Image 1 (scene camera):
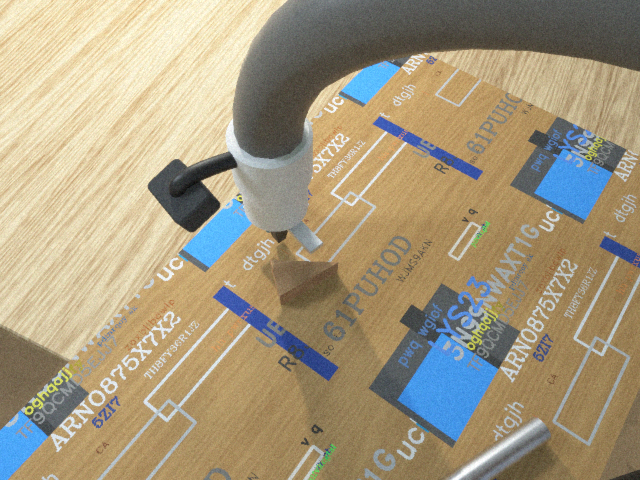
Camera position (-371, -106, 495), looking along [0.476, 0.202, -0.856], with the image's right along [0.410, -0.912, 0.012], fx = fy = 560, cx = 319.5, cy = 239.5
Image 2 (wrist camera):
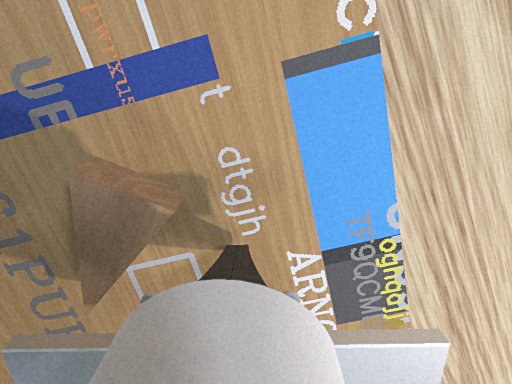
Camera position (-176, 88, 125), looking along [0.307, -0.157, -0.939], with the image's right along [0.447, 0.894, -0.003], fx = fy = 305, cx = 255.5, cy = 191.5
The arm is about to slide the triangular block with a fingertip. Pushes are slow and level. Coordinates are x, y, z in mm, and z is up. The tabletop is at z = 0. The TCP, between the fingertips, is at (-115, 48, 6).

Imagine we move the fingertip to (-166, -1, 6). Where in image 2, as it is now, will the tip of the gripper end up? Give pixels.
(78, 203)

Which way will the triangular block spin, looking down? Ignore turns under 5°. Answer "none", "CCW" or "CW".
CCW

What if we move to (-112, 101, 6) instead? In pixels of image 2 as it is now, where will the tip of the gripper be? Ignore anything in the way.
(351, 209)
